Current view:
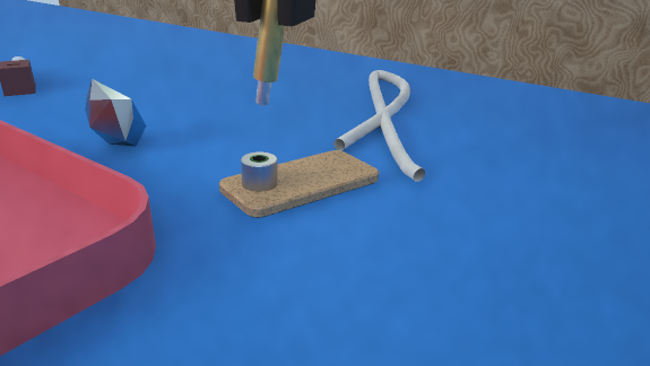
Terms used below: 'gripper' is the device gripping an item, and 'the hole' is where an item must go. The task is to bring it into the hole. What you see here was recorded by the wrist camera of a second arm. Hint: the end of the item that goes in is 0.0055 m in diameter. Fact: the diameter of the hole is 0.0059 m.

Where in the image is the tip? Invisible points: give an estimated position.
x=261, y=104
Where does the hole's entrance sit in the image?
x=259, y=158
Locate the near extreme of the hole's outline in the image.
x=259, y=161
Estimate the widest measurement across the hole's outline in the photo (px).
13
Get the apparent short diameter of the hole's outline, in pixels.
5
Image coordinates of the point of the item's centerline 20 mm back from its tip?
x=268, y=55
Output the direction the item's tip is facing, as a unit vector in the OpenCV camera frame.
[-0.16, 0.80, 0.58]
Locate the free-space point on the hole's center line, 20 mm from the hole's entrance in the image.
x=258, y=113
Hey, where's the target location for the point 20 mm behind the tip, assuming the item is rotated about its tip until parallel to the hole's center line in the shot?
x=260, y=53
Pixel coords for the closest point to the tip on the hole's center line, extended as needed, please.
x=258, y=105
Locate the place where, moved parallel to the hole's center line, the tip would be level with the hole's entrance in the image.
x=262, y=156
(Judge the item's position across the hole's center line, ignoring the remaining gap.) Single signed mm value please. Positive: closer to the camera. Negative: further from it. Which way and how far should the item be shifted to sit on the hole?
2.3
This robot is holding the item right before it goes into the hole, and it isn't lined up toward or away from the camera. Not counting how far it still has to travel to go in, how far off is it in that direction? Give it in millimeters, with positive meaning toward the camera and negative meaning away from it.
-2.3 mm
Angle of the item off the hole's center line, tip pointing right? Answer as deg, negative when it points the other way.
-8
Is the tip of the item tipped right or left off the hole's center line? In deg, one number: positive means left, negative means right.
8
